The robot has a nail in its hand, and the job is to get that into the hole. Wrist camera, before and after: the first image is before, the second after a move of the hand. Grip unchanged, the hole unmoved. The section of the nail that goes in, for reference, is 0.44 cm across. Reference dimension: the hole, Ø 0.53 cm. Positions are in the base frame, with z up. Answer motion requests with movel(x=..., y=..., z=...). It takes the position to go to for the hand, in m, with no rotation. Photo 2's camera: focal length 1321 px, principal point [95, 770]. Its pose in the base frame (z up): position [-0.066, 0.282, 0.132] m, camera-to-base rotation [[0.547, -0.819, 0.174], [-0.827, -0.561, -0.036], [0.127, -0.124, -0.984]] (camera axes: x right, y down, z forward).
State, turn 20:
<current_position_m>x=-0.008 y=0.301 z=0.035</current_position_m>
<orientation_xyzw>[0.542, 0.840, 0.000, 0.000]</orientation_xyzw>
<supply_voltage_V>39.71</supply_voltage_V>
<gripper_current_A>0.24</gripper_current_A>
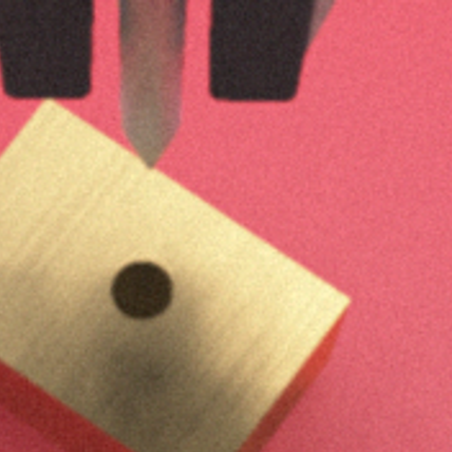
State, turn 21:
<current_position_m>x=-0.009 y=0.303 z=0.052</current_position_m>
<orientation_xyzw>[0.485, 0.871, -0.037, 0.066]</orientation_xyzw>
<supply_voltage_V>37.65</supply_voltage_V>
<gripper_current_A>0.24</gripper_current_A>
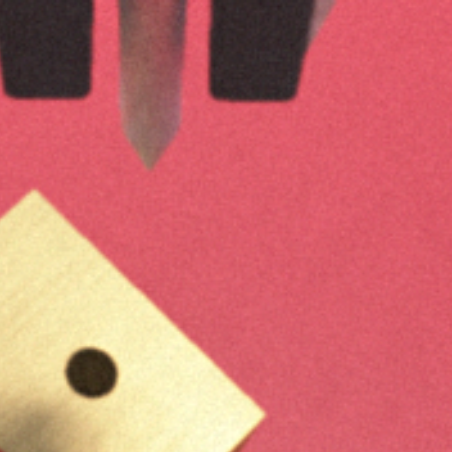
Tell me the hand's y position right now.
0.303 m

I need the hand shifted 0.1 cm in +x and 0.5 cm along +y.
movel(x=-0.008, y=0.308, z=0.052)
